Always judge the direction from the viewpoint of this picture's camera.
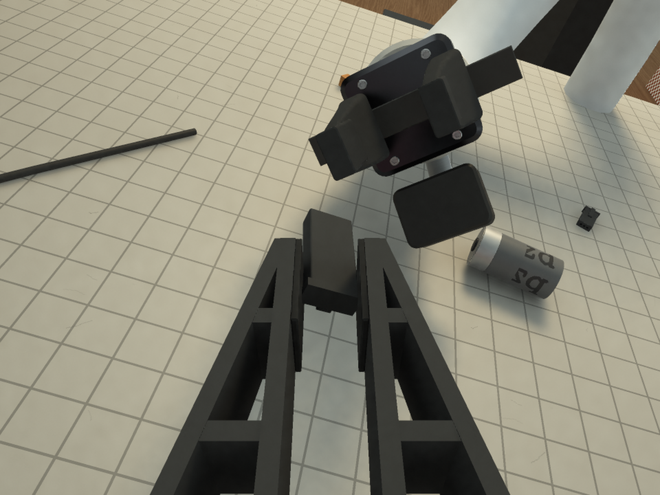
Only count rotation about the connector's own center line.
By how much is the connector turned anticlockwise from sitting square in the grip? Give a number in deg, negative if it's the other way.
-23.3
